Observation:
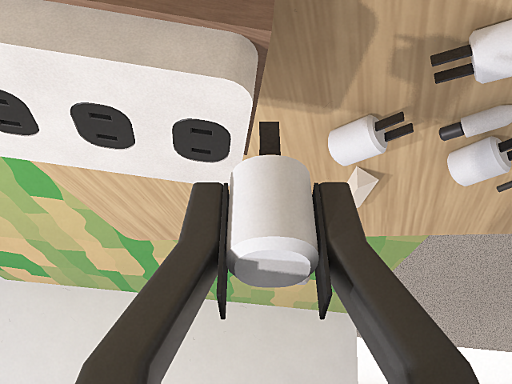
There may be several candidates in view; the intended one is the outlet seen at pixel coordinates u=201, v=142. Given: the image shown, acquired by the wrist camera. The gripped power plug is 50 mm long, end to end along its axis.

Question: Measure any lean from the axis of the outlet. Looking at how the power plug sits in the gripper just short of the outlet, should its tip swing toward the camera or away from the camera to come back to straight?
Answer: Its tip should swing 10° toward the camera.

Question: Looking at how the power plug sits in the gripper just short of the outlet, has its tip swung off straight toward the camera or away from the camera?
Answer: Its tip has swung 10° away from the camera.

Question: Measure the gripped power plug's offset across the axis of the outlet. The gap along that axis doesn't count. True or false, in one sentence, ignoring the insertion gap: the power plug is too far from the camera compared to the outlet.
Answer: False, it is not too far from the camera.

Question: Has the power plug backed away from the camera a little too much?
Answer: No

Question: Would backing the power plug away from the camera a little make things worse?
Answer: No

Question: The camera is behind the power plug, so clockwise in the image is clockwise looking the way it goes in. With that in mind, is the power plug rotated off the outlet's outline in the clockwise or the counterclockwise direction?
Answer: It's rotated off in the counterclockwise direction.

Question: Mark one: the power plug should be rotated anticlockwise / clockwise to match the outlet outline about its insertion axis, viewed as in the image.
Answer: clockwise

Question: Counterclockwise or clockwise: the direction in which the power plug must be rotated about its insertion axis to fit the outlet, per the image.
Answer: clockwise

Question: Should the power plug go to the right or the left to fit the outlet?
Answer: It should go to the left.

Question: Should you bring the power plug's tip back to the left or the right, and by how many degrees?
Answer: The right, 4°
